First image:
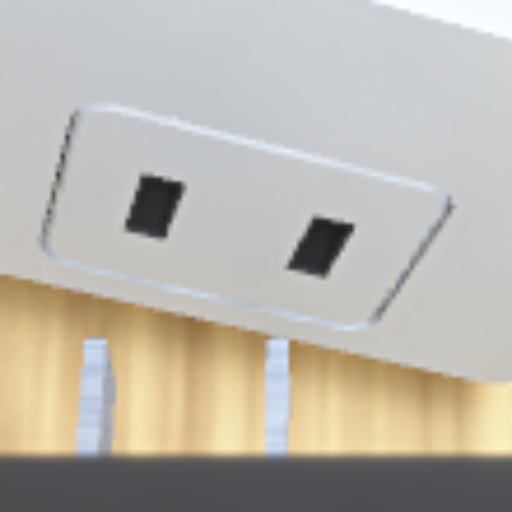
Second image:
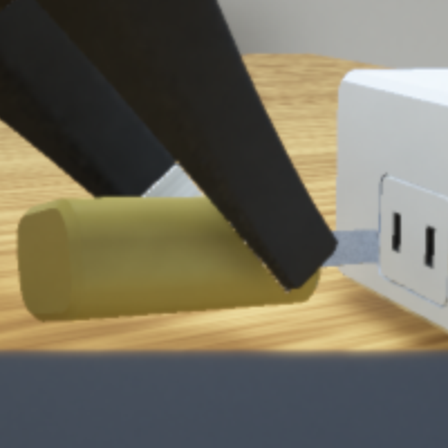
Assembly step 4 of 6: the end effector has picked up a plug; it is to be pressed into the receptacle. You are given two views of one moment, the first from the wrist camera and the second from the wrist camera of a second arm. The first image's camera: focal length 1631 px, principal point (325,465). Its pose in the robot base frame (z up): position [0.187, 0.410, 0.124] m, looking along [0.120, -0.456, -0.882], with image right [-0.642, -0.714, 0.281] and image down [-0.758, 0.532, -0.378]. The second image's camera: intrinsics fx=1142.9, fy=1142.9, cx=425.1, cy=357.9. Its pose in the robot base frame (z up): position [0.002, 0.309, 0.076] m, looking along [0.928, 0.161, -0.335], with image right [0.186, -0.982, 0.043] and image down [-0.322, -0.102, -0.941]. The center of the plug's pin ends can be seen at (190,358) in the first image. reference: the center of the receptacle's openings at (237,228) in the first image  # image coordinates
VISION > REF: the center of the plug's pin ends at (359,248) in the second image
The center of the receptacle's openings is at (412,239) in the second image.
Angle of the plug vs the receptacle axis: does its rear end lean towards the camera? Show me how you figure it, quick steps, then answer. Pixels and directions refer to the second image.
If it were straight, the plug would be seen about 62° from end-on
It's seen about 57° from end-on
Its rear end leans 62 - 57 = 5° towards the camera, so its tip points away from the camera
Answer: yes

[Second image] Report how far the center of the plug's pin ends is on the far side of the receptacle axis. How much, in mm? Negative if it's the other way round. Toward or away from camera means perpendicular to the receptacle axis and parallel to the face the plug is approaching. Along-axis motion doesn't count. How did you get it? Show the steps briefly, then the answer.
The second image: tip at (359,248), receptacle at (412,239)
The first image: tip at (190,358), receptacle at (237,228)
Let g be the gap along the axis, d the offset away from the second image's camera, and s the offset downward in the second image
s ≈ 0.6 mm
In the second image it looks 10.5 mm out along the axis: 0.86 g + 0.51 d = 10.5
In the first image it looks -2.1 mm across the axis (right is positive): -0.99 d + 0.12 s = -2.1
Solving: g = 10.9 mm, d = 2.2 mm
Answer: +2.2

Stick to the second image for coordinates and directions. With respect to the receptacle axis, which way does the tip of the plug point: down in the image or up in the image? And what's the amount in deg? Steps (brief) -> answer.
Tip at (359,248)
50 mm back along its center line: (112,259)
If it were straight, that would be at (104,275)
The difference has a component of 14.8 px up in the image
At about 5.9 px/mm, that's 14.8 / 5.9 = 2.5 mm
Its rear end leans asin(2.5 / 50) = 3° that way, so its tip points down in the image
Answer: down, 3 deg

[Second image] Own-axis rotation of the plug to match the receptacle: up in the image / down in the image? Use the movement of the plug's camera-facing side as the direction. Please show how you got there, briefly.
Across its tip, its midline runs from (358,232) to (360,264)
Matched to the receptacle, that would run from (361,232) to (358,264)
So it's rolled about 17° up in the image
Answer: down
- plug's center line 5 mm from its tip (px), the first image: (187,419)
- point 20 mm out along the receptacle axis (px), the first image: (203,472)
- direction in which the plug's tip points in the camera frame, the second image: [0.80, -0.09, 0.59]
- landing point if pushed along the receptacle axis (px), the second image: (407,243)
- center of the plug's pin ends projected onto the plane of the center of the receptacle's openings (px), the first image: (209,230)

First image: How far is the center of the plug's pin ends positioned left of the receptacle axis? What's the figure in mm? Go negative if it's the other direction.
+2.1
